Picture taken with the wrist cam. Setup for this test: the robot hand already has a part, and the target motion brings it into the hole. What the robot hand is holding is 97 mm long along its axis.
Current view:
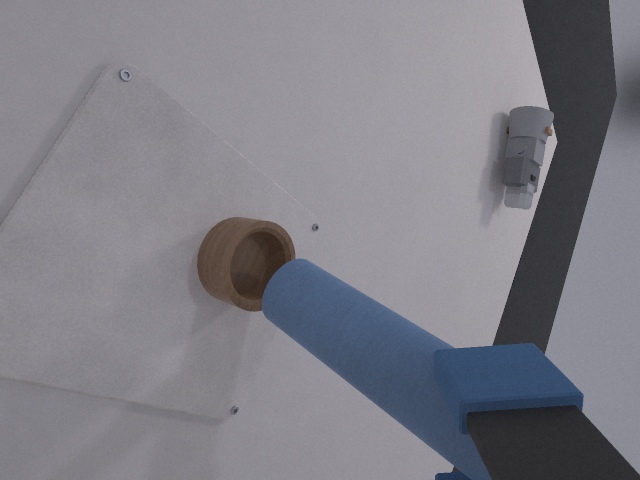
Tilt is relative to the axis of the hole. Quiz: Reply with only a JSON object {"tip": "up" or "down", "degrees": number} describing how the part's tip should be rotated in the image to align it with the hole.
{"tip": "down", "degrees": 13.7}
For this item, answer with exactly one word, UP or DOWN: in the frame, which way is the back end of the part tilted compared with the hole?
DOWN
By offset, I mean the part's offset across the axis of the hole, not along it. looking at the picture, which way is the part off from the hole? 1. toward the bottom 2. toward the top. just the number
1
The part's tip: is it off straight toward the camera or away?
Toward, by 6.8°.
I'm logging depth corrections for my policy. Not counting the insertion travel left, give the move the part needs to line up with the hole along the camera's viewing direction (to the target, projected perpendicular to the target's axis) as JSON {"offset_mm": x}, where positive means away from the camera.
{"offset_mm": -5.0}
